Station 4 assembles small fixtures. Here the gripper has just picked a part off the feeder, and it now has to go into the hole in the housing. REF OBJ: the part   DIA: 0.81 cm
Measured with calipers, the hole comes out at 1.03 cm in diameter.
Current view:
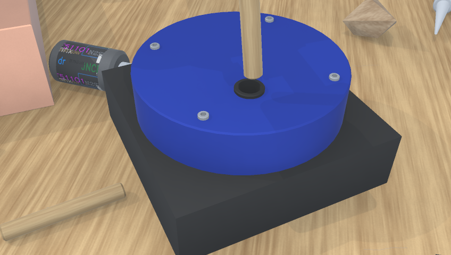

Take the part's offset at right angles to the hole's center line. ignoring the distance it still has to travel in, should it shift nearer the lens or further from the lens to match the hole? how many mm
further from the lens, 4 mm

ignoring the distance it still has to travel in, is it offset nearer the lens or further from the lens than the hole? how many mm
nearer the lens, 4 mm

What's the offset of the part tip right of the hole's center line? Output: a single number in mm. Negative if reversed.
1

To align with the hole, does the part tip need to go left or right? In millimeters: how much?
Left, 1 mm

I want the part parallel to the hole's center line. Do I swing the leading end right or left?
Left

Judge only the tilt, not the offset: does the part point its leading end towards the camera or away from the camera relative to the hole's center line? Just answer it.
Towards

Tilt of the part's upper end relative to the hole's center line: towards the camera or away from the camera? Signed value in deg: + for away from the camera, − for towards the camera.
6
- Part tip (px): [253, 75]
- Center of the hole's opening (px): [249, 86]
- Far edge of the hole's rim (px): [249, 79]
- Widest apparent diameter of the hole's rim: 23 px
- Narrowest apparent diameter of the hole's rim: 13 px
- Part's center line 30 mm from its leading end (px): [249, 8]
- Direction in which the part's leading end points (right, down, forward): [0.08, 0.82, 0.56]
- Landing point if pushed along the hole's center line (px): [252, 91]
